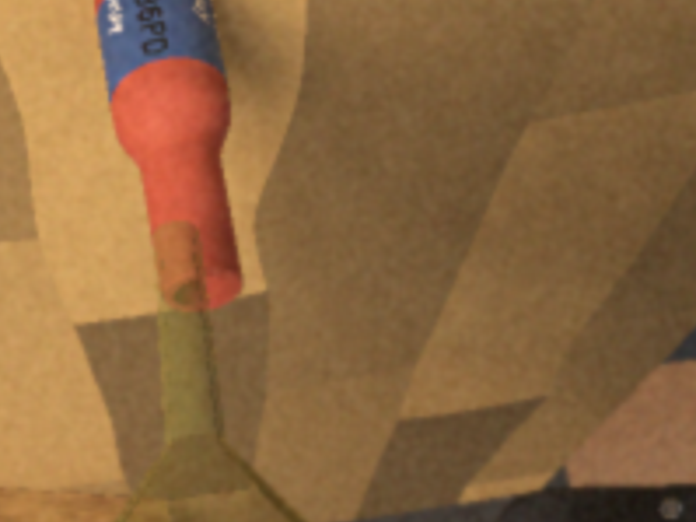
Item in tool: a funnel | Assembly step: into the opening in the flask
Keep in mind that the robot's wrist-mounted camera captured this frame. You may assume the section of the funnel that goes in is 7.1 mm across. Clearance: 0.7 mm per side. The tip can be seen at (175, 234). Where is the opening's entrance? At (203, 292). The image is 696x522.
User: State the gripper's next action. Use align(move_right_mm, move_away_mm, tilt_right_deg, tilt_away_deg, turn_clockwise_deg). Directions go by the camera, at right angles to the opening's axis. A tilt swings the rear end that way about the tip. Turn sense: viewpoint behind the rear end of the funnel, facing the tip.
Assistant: align(2.2, 21.2, 4, 2, 0)
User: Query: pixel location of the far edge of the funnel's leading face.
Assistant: (178, 246)
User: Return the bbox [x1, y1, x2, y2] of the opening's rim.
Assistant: [173, 277, 232, 307]
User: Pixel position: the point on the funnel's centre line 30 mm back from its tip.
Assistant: (197, 464)
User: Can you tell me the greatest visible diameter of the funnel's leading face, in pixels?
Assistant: 46 px
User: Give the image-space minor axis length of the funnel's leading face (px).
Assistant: 26 px
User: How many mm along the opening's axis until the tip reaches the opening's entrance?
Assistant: 2.7 mm
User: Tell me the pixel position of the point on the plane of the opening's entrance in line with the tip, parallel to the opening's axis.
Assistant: (172, 214)
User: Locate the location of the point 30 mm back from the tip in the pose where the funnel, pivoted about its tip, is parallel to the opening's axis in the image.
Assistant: (215, 465)
